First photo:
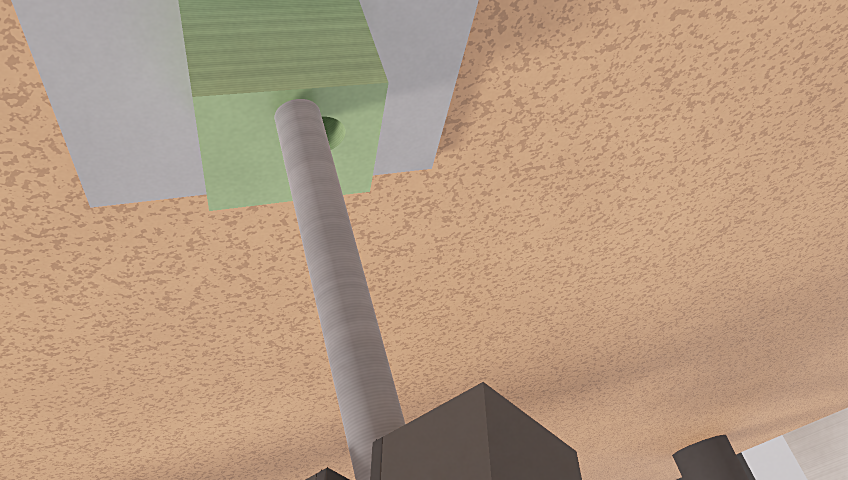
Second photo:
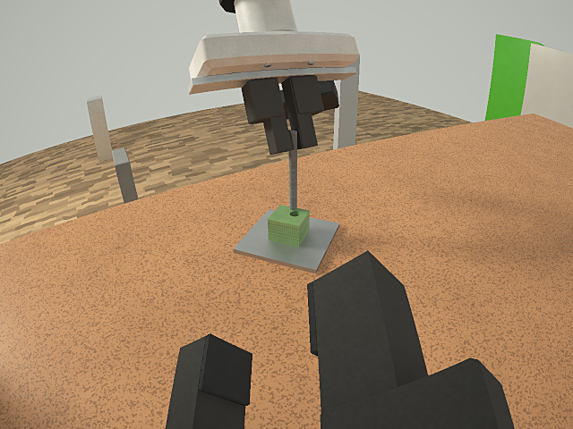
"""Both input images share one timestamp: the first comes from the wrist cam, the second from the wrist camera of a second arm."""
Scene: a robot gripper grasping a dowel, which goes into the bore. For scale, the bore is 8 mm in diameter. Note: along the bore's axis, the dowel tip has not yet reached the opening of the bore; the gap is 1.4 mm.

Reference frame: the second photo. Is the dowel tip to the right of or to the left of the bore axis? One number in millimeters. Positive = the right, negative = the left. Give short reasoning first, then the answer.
Tip at (293, 208), bore at (294, 213)
Gap along the axis ≈ 1.4 mm
Pushed straight in, it lands at (293, 209)
Its miss has a component of 1.4 px to the left
Scale that way ≈ 1.24 px/mm
Offset = 1.4 / 1.24 = 1.1 mm
Final answer: -1.1
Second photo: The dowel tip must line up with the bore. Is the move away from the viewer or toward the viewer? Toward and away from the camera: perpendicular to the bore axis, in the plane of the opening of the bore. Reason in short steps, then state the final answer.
The second photo: tip at (293, 208), bore at (294, 213)
The first photo: tip at (297, 115), bore at (318, 135)
Let g be the gap along the axis, d the offset away from the second photo's camera, and s the offset to the right in the second photo
s ≈ -1.1 mm
In the second photo it looks 4.7 mm out along the axis: 0.86 g + 0.51 d = 4.7
In the first photo it looks -3.4 mm out along the axis: 0.75 g - 0.65 d - 0.1 s = -3.4
Solving: g = 1.3 mm, d = 7.0 mm
Final answer: Toward
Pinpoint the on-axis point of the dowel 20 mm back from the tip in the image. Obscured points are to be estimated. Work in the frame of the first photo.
(326, 233)
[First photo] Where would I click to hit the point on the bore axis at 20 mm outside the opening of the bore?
(348, 246)
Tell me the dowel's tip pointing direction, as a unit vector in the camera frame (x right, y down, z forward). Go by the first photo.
[-0.27, -0.82, 0.50]
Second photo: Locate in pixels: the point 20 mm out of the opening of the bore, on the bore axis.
(294, 191)
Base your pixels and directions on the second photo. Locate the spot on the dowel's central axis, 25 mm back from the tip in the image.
(293, 180)
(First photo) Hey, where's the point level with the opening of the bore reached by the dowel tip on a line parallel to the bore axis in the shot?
(295, 108)
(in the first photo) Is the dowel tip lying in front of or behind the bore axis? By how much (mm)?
6.7 mm in front
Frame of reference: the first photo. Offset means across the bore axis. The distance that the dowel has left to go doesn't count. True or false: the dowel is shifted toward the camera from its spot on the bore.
True
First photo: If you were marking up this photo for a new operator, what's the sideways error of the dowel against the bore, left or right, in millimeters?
Left, 2.2 mm
